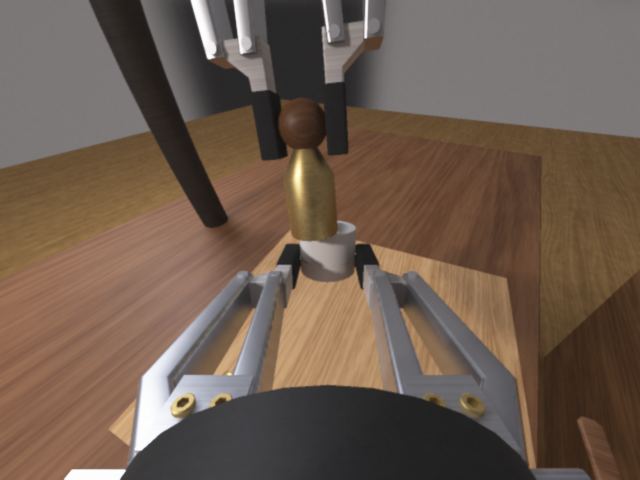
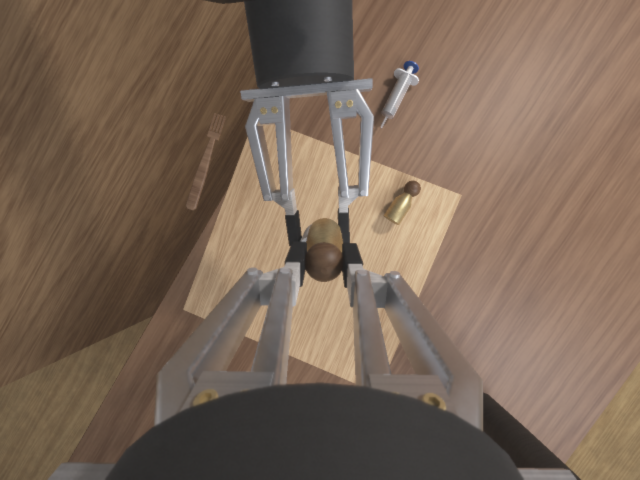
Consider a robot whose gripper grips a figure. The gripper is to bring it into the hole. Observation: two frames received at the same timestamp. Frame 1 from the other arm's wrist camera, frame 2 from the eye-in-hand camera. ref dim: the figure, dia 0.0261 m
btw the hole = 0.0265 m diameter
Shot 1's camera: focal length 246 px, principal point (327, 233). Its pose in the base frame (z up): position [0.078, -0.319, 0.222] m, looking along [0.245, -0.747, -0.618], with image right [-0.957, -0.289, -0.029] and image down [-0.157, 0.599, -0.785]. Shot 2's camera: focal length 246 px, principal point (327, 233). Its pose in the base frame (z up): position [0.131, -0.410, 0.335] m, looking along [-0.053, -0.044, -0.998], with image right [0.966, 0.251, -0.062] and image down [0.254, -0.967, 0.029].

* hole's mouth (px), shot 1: (327, 226)
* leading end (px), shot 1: (314, 232)
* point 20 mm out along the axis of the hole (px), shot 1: (327, 195)
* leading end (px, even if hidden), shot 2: (324, 233)
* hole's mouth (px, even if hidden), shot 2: (318, 253)
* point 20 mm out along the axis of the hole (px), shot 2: (315, 265)
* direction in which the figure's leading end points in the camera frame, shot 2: [0.00, -0.31, 0.95]
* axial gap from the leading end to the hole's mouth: 2.4 mm
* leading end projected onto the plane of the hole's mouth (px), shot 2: (325, 232)
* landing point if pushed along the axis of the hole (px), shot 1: (314, 236)

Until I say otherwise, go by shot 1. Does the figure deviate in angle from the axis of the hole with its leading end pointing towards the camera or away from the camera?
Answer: away

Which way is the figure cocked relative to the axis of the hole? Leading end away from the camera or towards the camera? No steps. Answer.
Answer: away

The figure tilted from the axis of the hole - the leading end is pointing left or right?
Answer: right

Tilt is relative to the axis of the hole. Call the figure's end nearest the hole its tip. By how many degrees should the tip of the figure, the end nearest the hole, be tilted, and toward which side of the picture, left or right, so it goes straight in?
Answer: 5° to the left

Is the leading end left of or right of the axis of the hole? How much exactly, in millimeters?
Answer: left, 7.8 mm

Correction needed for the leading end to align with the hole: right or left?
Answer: right

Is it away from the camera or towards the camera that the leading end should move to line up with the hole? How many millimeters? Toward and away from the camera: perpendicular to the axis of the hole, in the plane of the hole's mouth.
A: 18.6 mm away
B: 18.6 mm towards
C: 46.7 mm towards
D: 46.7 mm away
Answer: A

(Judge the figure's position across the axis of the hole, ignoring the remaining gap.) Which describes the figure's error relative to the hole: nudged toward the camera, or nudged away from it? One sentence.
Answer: It's nudged toward the camera.
